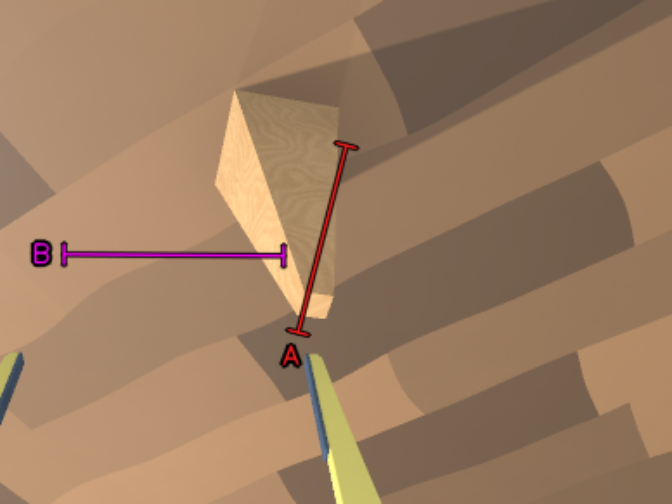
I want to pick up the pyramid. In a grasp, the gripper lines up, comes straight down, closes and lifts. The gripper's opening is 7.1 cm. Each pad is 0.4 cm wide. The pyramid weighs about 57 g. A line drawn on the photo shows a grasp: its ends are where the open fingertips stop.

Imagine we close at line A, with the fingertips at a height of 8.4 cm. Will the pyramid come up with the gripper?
Yes.
